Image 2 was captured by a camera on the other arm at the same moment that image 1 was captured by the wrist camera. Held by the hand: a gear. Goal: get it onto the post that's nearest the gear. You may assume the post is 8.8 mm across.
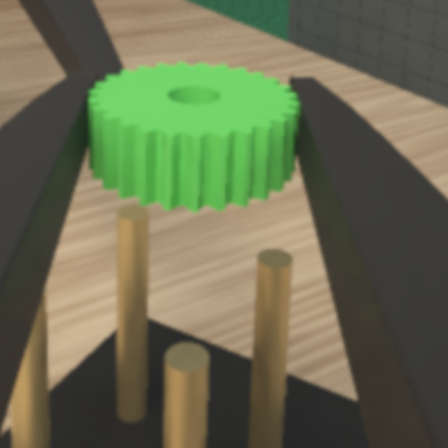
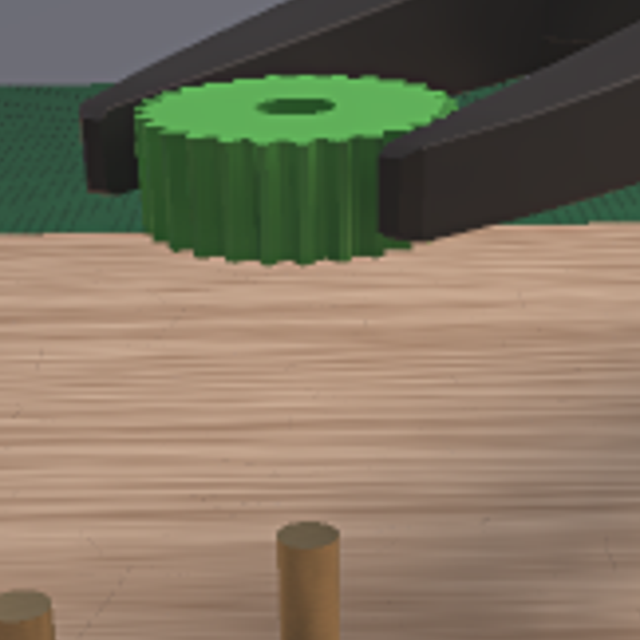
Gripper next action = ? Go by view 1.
It's lined up and straight, so guide it straight on.
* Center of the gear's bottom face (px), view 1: (192, 161)
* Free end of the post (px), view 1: (187, 356)
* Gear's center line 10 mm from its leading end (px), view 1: (193, 112)
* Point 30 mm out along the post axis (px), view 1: (190, 223)
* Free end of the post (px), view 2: (307, 534)
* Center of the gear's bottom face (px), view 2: (299, 220)
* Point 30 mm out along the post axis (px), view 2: (302, 323)
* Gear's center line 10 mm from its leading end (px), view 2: (296, 136)
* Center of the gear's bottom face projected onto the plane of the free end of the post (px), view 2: (307, 535)
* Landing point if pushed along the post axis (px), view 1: (187, 356)
